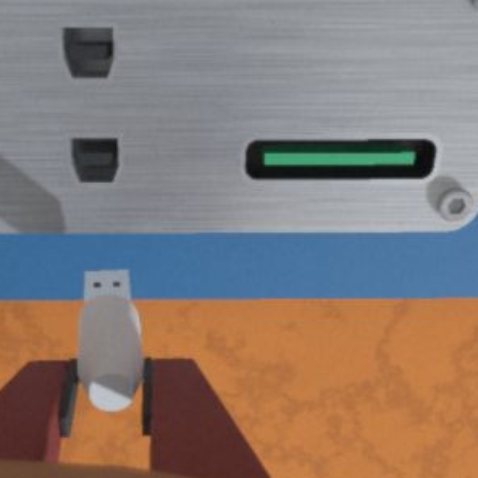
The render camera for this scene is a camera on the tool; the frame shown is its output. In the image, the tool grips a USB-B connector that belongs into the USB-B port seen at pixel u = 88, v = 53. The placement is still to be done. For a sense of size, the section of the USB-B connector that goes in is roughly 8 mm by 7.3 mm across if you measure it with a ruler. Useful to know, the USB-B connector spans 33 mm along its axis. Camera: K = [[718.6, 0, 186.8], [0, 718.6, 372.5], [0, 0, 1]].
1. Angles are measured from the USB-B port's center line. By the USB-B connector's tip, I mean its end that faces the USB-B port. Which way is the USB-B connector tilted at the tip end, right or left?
Left

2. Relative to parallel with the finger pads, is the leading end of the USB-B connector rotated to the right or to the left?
left

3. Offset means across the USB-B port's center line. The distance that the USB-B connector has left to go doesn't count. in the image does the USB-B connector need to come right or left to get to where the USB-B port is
left

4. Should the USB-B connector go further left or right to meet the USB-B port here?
left

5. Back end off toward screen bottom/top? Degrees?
Toward screen bottom, 7°

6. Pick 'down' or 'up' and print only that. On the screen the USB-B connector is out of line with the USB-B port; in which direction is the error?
down

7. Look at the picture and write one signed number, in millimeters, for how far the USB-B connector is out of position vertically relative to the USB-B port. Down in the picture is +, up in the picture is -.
+40 mm
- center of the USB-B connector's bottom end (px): [107, 287]
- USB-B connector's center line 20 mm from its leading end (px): [109, 344]
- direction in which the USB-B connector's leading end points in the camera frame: [-0.11, -0.57, 0.81]
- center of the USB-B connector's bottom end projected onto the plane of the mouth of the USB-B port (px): [111, 272]
